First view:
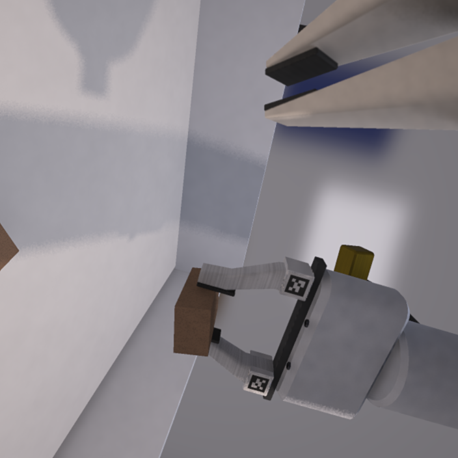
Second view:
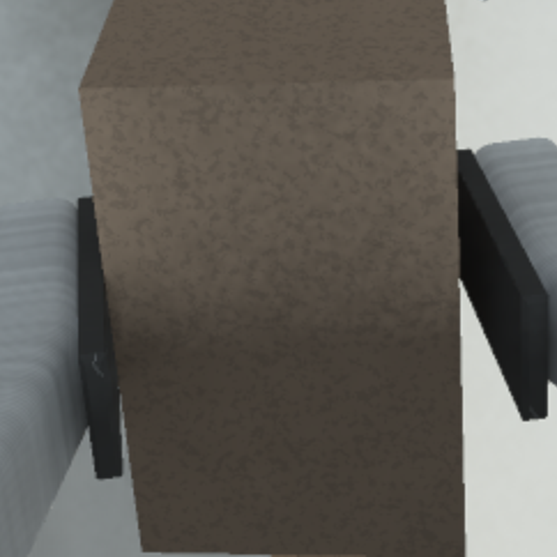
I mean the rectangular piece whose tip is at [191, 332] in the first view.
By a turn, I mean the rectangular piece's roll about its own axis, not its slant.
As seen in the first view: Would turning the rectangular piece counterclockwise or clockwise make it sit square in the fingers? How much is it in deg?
11 degrees clockwise
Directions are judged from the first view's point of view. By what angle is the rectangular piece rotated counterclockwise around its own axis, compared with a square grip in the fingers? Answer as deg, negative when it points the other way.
11
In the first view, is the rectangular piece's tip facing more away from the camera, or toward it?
toward
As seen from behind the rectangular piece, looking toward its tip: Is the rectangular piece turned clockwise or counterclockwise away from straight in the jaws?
clockwise
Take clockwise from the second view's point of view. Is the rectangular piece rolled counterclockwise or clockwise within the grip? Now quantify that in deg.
11 degrees clockwise
